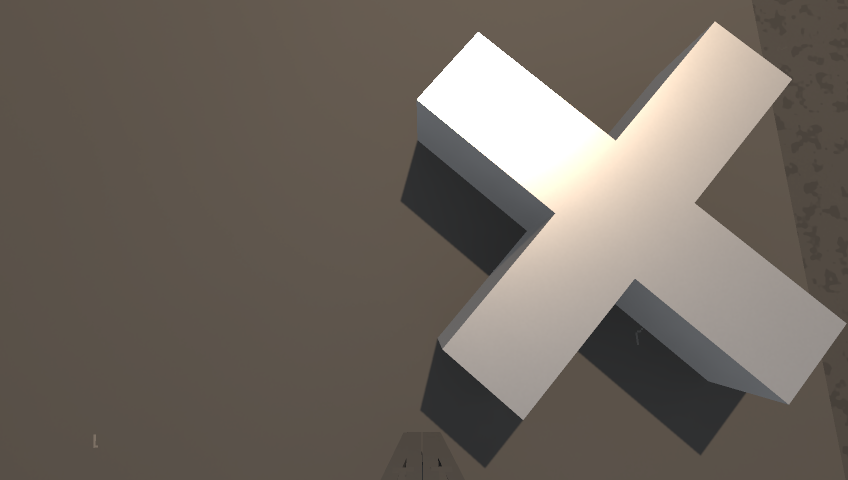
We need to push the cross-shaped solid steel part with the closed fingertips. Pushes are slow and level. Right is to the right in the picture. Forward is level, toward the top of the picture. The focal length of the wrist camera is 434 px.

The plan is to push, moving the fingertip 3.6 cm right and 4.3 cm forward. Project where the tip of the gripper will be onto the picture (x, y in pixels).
(563, 265)

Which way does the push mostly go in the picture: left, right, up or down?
up

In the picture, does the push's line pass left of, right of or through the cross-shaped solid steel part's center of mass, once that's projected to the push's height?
Through it

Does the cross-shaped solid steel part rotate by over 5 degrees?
No.

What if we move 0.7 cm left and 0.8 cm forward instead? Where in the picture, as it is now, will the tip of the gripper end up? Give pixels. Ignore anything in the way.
(394, 407)
